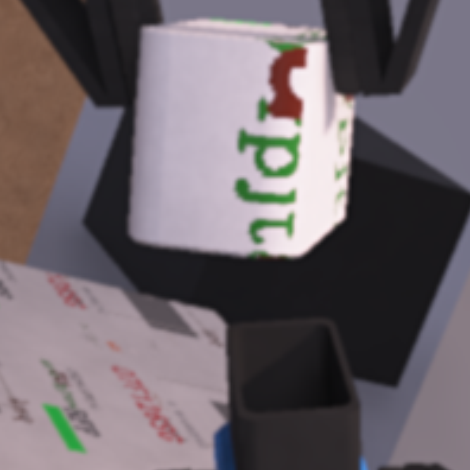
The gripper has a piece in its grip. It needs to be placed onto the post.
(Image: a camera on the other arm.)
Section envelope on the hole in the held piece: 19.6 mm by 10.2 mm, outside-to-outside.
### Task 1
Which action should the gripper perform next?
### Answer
Swing the piece's tail end 6° left and 9° closer to the camera, pivoting on its leading end. Roll it 18° counterclockwise, as seen from its tail end. Move the piece 3.3 mm right and 0.6 mm farther from the camera. Then guide it straight on.
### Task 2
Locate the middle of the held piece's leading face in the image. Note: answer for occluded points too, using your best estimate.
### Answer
x=242, y=227
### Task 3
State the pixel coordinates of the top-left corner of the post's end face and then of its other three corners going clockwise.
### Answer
x=223, y=324, x=332, y=317, x=363, y=412, x=238, y=421
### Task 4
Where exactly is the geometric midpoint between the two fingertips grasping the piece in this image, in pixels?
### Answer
x=252, y=91
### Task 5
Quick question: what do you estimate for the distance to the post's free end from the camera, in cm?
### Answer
13.1 cm
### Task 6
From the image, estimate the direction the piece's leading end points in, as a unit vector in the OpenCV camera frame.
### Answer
[-0.08, 0.98, 0.17]
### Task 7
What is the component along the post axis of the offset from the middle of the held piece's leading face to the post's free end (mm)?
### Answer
12.4 mm
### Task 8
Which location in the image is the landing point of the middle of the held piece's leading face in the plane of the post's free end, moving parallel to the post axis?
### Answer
x=248, y=370
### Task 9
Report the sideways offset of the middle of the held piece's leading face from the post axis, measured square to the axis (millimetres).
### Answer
3.4 mm
